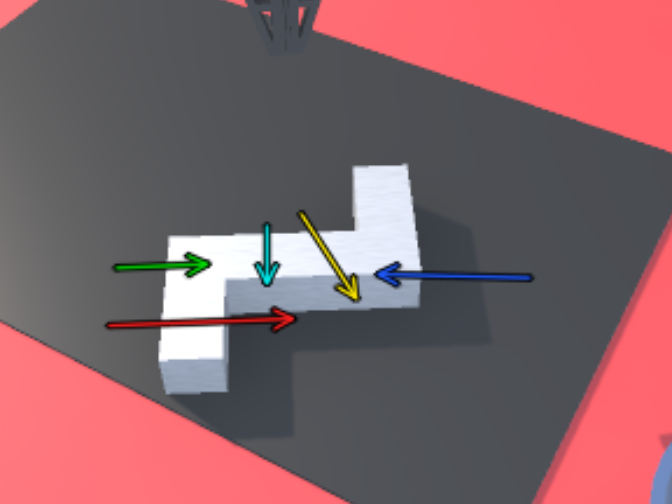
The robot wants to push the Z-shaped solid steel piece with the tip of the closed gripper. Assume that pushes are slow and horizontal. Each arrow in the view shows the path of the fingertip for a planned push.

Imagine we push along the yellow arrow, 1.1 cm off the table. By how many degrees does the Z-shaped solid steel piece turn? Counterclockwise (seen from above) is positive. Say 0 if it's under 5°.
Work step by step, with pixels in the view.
The push goes from (301, 213) to (355, 297).
In the view, it goes mostly down.
The center of mass is at (294, 272).
The push's line passes right of the center of mass.
Pushing down, right of the center of mass, turns it clockwise.
Answer: -25
